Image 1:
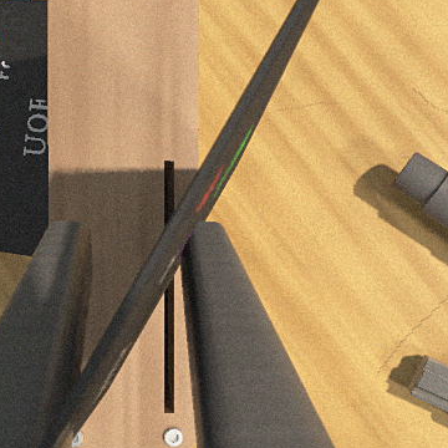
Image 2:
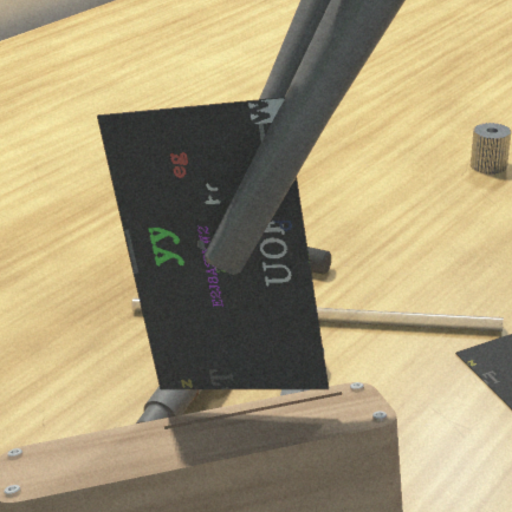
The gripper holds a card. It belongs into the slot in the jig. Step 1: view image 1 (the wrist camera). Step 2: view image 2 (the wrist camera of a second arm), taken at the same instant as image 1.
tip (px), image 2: (242, 389)
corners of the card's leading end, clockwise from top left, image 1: (231, 167), (235, 169), (112, 383), (108, 380)

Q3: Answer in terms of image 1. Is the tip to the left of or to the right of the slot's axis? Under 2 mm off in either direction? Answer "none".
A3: none

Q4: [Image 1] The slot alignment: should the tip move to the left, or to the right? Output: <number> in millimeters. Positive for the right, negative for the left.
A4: -0.3
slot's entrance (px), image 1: (169, 287)
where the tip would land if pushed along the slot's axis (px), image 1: (170, 273)
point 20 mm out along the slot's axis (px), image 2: (247, 349)

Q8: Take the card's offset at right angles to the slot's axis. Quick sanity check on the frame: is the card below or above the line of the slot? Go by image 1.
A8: Above

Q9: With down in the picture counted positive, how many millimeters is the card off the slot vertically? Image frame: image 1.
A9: -3.0 mm

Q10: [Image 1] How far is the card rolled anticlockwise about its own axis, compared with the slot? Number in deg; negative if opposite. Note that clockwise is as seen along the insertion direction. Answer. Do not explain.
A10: -30
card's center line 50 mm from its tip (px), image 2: (212, 233)

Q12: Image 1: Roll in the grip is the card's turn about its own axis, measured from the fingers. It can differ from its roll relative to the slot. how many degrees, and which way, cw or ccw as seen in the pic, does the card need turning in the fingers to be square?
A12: 30° ccw

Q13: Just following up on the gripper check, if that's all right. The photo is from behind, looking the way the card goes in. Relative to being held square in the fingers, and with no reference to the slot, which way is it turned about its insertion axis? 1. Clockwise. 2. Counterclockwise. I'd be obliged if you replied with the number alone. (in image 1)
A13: 1
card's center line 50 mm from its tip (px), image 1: (174, 254)
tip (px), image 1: (172, 274)
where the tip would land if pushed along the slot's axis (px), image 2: (245, 411)
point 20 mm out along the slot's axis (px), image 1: (173, 291)

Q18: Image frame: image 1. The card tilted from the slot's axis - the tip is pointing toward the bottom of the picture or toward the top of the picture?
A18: down

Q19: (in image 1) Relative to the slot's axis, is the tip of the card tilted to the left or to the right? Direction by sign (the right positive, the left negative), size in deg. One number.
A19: +2
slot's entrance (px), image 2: (255, 410)

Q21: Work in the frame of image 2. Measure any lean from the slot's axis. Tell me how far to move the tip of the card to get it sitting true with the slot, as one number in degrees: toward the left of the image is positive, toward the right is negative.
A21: 3°

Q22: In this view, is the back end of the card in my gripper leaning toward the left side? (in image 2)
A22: Yes
